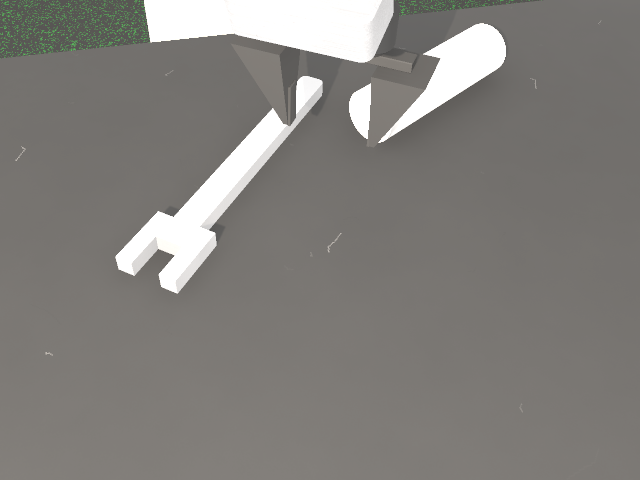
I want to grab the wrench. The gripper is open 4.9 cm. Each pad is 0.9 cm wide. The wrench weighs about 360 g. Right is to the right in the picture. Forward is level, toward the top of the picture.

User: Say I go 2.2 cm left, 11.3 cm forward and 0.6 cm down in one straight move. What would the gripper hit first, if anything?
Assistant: Nothing
